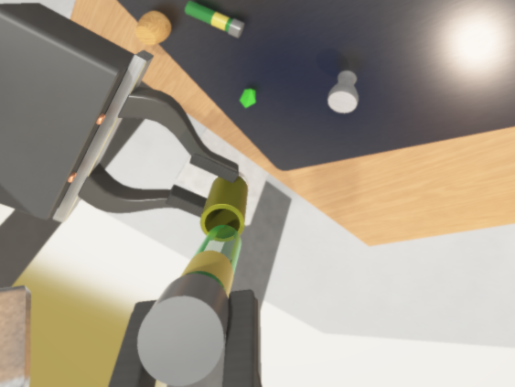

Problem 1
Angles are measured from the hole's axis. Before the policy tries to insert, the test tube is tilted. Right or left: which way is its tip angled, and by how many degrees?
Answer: Right, 4 degrees
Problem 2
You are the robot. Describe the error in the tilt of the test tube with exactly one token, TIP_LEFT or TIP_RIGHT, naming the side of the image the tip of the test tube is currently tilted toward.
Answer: TIP_RIGHT
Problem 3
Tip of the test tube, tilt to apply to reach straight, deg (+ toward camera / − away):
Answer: 21°
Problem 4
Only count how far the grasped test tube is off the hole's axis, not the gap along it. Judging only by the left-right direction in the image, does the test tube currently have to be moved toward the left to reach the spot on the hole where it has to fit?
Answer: Yes
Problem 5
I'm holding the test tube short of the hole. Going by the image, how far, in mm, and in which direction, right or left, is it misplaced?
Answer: 2 mm, right
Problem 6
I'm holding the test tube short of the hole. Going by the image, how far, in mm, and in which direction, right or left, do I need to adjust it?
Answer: 2 mm, left
